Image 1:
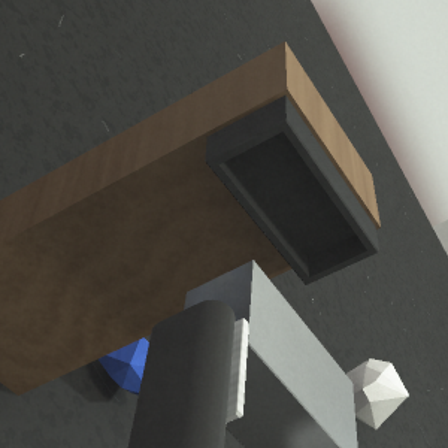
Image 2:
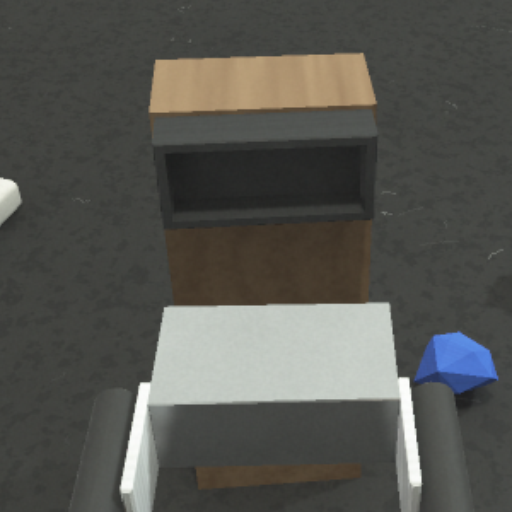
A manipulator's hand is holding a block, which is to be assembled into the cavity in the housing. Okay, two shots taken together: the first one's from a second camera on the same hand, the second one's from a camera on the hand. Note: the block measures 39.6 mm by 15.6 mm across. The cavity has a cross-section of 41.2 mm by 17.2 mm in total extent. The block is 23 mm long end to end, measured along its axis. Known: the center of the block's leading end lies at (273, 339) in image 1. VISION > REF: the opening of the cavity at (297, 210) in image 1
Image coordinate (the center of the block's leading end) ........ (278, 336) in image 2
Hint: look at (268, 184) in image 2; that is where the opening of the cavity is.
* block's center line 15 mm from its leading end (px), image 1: (272, 392)
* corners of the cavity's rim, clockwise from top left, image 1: (218, 165), (283, 131), (367, 250), (309, 277)
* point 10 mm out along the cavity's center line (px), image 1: (298, 236)
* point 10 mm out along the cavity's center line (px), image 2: (269, 212)
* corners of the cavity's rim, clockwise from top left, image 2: (164, 153), (366, 145), (364, 212), (172, 221)
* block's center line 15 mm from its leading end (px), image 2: (277, 397)
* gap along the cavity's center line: 38.8 mm
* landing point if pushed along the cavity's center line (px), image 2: (270, 211)
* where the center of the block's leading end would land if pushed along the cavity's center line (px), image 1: (272, 222)
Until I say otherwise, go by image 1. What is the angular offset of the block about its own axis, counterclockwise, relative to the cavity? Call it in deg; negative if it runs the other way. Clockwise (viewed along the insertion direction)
0
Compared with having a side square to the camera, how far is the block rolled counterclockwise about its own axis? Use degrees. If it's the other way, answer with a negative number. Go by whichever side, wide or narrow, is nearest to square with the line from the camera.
33
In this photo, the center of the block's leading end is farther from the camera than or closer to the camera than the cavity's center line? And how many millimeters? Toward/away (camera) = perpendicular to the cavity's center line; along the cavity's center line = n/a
3.7 mm farther
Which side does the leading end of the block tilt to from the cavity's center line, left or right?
right
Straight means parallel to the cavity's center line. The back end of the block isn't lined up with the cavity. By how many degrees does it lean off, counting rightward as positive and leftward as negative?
-2°
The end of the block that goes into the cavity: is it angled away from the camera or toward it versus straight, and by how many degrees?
Away from the camera, 4°
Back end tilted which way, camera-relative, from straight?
Toward the camera.
